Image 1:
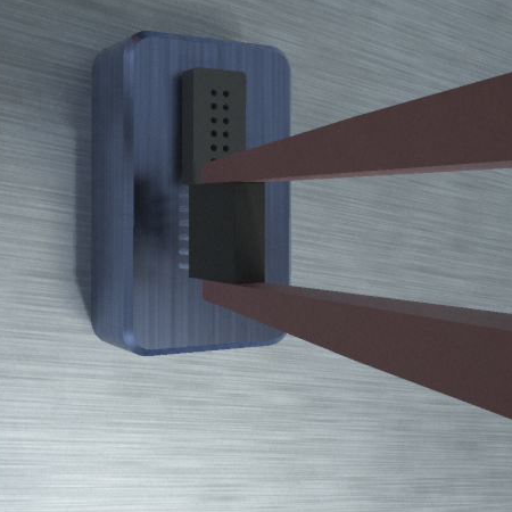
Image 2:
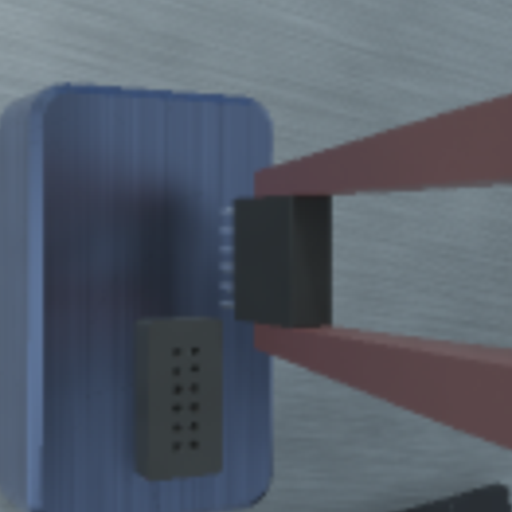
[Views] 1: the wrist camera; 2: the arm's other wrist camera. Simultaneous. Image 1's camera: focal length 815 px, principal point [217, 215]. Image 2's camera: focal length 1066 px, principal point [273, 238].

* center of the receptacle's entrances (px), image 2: [186, 399]
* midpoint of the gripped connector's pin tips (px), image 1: [187, 230]
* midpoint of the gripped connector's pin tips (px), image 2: [231, 258]
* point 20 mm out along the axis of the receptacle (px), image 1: [262, 119]

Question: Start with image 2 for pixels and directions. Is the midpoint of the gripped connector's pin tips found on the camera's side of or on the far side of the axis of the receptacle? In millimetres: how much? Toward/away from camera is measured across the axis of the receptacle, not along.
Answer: 4 mm to the far side

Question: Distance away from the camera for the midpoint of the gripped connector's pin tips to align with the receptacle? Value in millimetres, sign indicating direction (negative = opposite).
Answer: -4

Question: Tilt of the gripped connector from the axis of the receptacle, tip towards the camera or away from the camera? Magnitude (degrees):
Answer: 0°
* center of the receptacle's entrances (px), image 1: [220, 127]
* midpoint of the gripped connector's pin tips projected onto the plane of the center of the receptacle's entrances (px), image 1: [187, 230]
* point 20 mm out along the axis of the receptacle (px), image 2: [235, 414]
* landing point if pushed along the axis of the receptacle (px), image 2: [231, 258]
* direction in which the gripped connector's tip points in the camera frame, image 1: [-0.49, 0.00, 0.87]
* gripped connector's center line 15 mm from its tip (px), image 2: [269, 259]

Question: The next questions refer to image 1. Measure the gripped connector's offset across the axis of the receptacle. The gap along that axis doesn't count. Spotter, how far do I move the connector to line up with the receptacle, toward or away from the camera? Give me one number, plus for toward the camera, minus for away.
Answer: -12 mm

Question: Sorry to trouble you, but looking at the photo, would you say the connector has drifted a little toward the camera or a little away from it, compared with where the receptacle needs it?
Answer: toward
